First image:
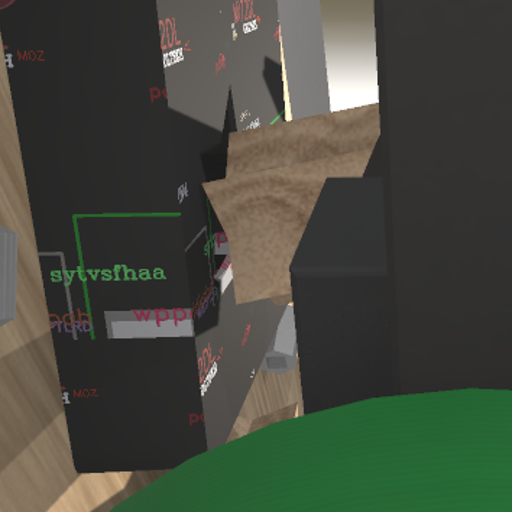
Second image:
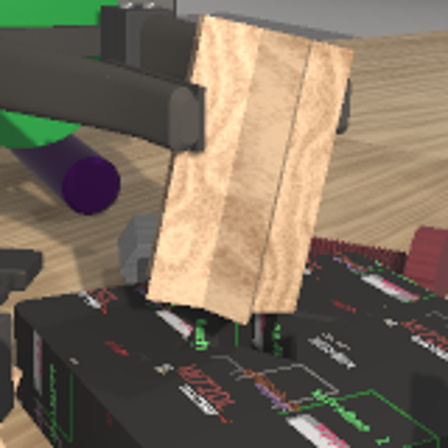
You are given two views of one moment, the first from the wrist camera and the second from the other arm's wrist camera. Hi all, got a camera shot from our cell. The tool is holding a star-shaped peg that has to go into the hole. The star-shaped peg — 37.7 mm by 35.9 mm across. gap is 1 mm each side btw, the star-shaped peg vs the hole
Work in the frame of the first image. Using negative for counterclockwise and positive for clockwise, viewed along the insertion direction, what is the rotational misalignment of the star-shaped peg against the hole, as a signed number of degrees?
+7°
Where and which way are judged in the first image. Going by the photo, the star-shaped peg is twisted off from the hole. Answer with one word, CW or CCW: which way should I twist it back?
CCW
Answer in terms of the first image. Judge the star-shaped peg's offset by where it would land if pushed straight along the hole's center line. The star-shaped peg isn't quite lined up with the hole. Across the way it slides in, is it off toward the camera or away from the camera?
toward
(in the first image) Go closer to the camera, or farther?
Farther.
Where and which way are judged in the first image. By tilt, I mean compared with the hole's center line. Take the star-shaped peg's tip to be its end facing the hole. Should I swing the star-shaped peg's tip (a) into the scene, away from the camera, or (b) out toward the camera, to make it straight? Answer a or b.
b
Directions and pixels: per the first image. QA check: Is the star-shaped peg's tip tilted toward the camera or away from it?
The tip is tilted 5° away from the camera.
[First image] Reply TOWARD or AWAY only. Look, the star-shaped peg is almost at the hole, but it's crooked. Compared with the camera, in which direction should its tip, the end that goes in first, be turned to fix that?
TOWARD
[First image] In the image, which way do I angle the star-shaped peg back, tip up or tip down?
Tip up
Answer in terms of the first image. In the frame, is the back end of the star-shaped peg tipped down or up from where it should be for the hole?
up
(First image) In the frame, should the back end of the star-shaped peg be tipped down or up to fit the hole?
down
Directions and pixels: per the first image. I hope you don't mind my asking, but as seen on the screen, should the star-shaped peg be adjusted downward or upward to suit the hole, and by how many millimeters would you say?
Upward, 6.3 mm
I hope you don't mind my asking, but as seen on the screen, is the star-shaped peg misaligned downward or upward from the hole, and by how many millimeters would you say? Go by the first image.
Downward, 6.3 mm
